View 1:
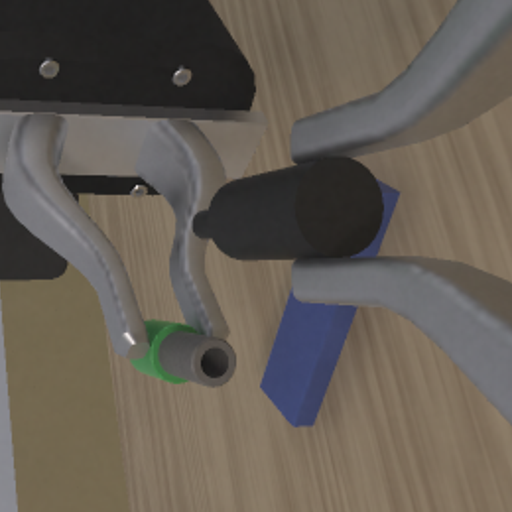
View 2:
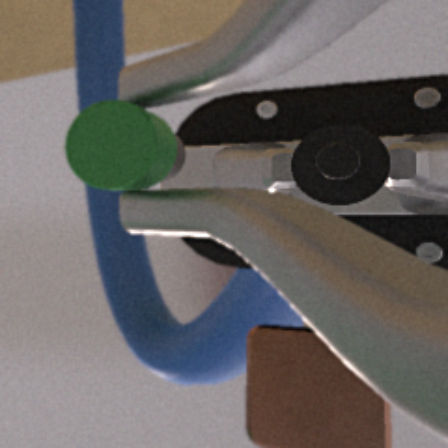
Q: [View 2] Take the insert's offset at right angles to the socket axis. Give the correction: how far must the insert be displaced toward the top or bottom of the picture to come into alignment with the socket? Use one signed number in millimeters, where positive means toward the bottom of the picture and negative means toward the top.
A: -1.6 mm
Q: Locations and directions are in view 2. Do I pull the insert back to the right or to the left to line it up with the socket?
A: left
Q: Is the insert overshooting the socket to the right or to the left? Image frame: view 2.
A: right
